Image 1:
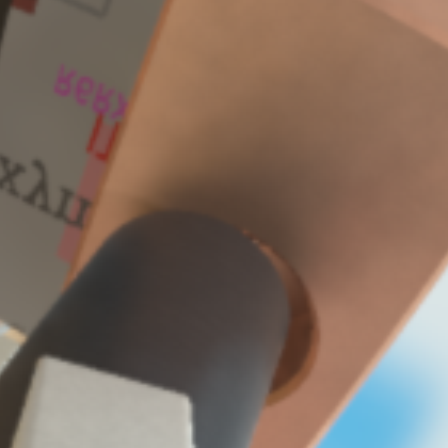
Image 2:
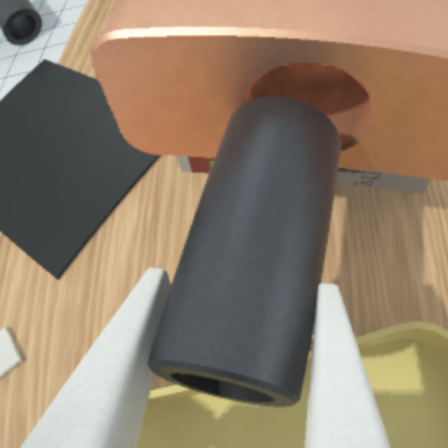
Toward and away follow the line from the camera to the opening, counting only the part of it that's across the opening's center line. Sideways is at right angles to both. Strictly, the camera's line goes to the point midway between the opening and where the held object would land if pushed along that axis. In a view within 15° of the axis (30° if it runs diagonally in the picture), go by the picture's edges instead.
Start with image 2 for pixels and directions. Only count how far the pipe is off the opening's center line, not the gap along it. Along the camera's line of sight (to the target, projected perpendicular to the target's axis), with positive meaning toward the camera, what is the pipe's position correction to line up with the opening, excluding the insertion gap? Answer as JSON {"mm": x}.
{"mm": 3.3}
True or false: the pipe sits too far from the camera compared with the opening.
True
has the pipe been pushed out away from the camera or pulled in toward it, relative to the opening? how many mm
pushed out away from the camera, 3.3 mm
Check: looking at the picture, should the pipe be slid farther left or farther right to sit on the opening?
Farther right
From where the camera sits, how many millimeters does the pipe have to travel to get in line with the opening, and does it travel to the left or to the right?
5.7 mm, to the right
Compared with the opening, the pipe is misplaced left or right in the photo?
Left
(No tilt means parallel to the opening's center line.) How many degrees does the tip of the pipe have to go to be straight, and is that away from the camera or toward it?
3°, toward the camera
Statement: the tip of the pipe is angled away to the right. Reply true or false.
true
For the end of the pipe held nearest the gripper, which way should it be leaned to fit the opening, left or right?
right
